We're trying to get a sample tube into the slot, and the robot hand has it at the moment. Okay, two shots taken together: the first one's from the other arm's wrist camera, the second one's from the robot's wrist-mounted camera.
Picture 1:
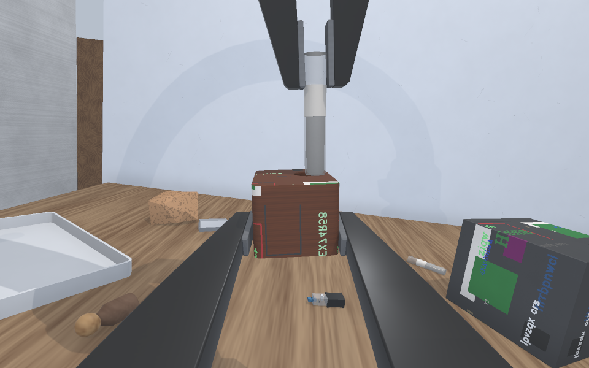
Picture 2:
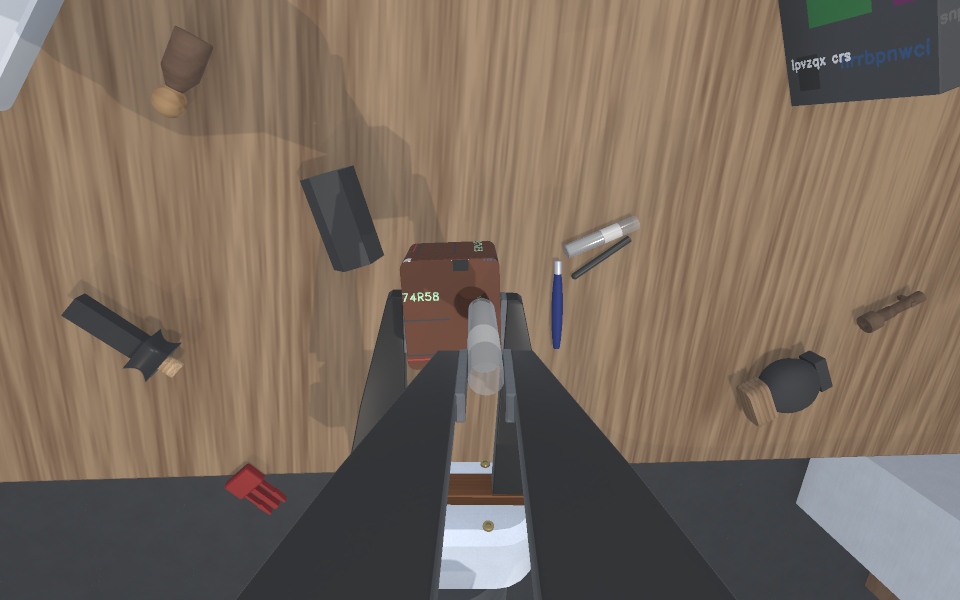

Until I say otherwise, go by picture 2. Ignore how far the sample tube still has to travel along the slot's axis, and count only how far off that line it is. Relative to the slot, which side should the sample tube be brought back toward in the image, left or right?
Left
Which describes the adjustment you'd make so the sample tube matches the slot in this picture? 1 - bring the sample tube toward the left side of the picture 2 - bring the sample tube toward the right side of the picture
1
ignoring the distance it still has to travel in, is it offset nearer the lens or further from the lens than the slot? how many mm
further from the lens, 2.3 mm
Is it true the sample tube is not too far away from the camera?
No
